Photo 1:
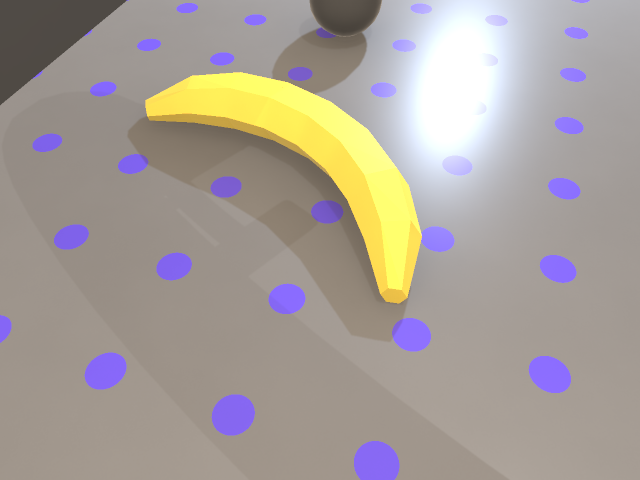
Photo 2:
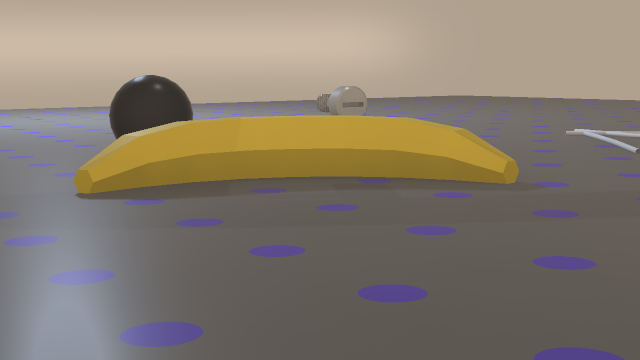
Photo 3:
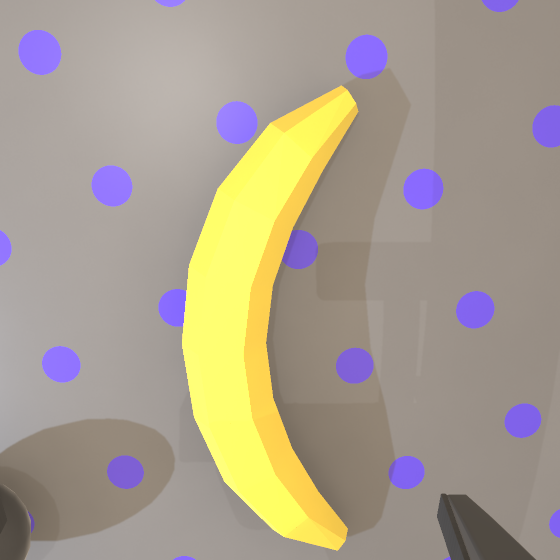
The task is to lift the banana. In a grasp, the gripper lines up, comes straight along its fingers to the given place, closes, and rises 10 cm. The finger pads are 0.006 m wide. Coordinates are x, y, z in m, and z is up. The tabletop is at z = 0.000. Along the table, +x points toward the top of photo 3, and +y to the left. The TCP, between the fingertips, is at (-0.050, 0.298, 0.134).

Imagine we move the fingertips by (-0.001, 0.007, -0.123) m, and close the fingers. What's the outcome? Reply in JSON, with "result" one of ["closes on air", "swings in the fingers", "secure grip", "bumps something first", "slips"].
{"result": "secure grip"}

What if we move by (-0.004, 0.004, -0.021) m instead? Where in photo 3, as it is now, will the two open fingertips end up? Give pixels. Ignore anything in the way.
(33, 472) and (396, 469)

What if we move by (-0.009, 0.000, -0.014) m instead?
(38, 508) and (417, 505)

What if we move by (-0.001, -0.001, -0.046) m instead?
(85, 414) and (391, 412)

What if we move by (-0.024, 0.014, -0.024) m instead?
(4, 539) and (351, 536)

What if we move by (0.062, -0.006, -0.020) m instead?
(50, 189) and (455, 189)
